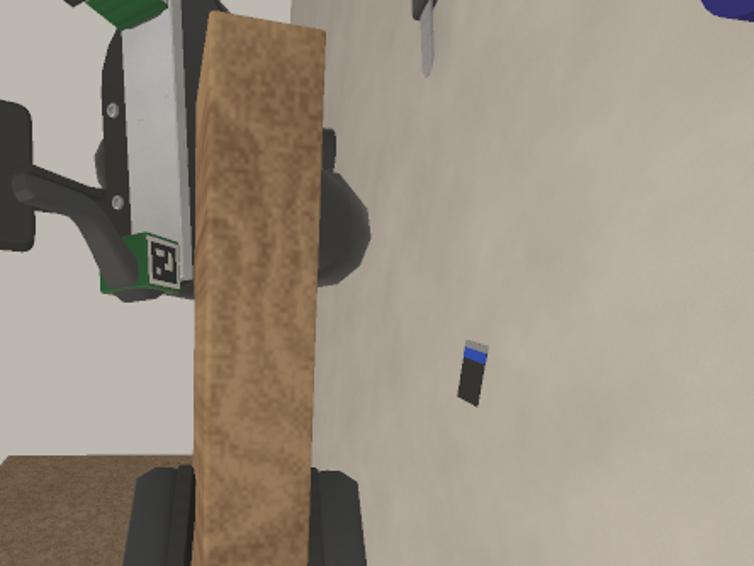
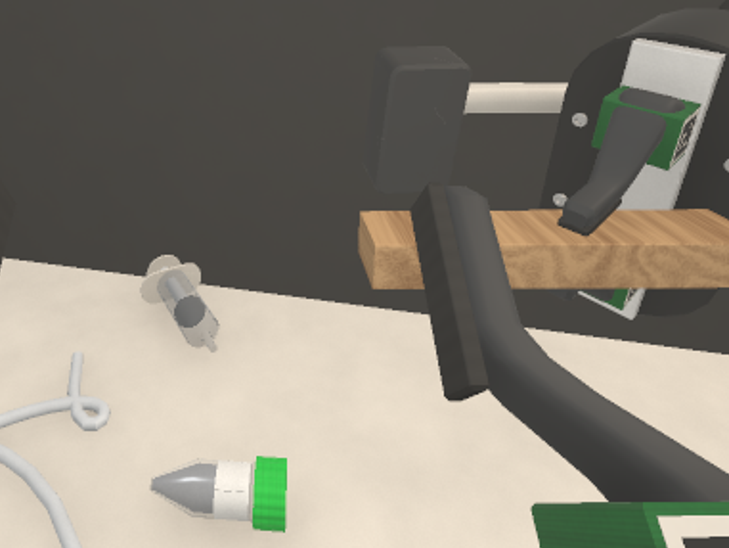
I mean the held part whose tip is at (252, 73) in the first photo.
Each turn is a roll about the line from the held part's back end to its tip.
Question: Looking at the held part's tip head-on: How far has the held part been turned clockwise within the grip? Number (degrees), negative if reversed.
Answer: -10.1
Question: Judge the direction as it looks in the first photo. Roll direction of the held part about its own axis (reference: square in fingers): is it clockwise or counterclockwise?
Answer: Clockwise
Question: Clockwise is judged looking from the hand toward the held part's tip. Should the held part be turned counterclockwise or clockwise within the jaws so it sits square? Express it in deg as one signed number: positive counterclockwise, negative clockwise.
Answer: 10.1
